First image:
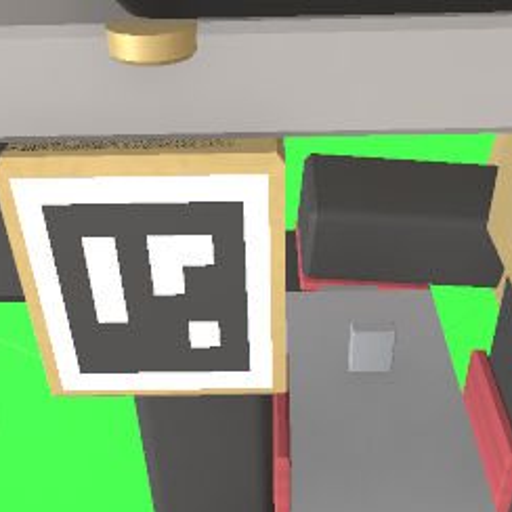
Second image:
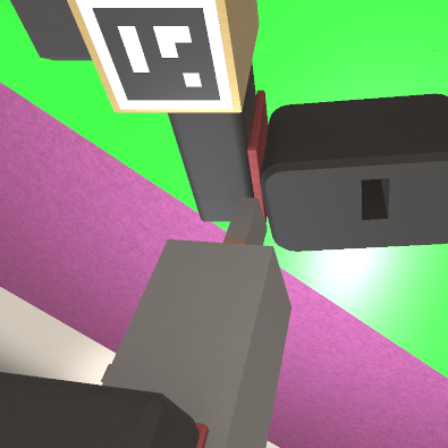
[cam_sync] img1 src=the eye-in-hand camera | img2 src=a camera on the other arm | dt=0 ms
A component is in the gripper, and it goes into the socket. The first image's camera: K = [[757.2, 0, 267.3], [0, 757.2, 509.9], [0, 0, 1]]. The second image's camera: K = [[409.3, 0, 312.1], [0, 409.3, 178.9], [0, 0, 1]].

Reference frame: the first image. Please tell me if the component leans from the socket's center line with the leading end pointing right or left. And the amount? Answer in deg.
4° right

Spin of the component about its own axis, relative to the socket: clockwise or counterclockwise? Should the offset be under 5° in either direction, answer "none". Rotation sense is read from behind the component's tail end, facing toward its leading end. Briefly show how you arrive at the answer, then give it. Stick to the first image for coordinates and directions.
Across its leading end, its midline runs from (319, 296) to (375, 295)
Matched to the socket, that would run from (319, 296) to (375, 295)
So it's rolled about 0°
Answer: none

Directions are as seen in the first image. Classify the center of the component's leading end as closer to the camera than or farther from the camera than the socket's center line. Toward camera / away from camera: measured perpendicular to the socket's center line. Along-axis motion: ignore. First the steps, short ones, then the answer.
The first image: leading end at (347, 295), socket at (340, 396)
The second image: leading end at (253, 212), socket at (375, 200)
Let g be the gap along the axis, d the offset away from the first image's camera, and s the offset to the right in the first image
s ≈ 4.8 mm
In the first image it looks -14.1 mm out along the axis: 0.72 g + 0.69 d - 0.02 s = -14.1
In the second image it looks -21.5 mm across the axis (right is positive): 0.99 d - 0.13 s = -21.5
Solving: g = 0.8 mm, d = -21.1 mm
Answer: closer

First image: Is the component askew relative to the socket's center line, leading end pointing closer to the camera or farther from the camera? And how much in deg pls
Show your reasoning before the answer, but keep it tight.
If it were straight, the component would be seen about 39° from end-on
It's seen about 30° from end-on
Its tail end leans 39 - 30 = 9° closer to the camera, so its leading end points farther from the camera
Answer: 9° farther
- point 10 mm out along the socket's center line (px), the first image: (350, 440)
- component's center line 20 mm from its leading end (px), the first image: (358, 375)
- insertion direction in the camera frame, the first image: [-0.10, -0.80, 0.59]
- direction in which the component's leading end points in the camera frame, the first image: [0.00, -0.71, 0.70]
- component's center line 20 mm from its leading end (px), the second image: (221, 321)
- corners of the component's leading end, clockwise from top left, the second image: (239, 197), (258, 198), (267, 226), (249, 225)
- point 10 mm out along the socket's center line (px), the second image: (382, 244)
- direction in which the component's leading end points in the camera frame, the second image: [0.14, -0.73, 0.67]
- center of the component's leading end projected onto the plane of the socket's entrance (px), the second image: (254, 209)
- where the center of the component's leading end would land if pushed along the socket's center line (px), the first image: (346, 292)

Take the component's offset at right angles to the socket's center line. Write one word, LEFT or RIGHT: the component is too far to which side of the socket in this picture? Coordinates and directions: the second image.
LEFT

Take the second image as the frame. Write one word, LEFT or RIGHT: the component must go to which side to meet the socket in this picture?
RIGHT
